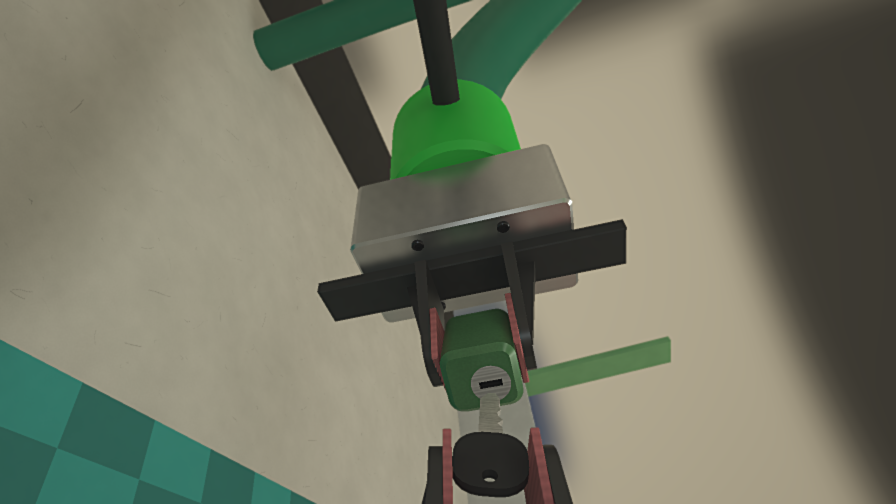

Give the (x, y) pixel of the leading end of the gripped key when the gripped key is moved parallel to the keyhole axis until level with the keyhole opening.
[491, 383]
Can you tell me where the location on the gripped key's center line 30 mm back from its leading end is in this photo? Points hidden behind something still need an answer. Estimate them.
[489, 467]
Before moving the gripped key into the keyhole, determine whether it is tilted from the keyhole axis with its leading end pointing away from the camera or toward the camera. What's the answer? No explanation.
toward
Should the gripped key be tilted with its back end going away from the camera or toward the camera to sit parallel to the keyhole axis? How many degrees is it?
toward, 6 degrees
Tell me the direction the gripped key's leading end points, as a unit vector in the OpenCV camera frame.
[0.11, -0.37, 0.92]
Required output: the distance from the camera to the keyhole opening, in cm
16.8 cm
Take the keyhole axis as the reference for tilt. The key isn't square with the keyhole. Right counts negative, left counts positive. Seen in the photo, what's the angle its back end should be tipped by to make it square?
-3°
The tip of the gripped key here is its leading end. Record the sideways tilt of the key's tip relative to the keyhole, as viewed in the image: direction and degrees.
Right, 3°
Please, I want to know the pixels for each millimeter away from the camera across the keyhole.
2.8
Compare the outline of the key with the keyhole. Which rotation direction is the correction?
Counterclockwise
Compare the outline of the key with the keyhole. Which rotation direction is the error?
Clockwise
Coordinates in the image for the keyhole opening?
[490, 383]
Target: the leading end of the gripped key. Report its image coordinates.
[491, 395]
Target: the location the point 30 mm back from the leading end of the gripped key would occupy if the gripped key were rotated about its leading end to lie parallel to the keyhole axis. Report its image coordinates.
[495, 458]
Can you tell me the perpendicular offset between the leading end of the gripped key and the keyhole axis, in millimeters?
0 mm
